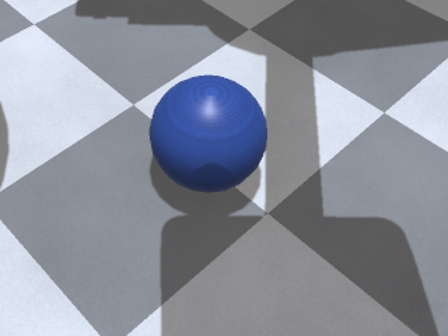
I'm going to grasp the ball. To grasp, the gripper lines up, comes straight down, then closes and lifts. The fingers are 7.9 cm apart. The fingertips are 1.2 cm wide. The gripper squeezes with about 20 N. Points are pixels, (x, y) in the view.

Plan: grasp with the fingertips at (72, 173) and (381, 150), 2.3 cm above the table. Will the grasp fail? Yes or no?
Yes
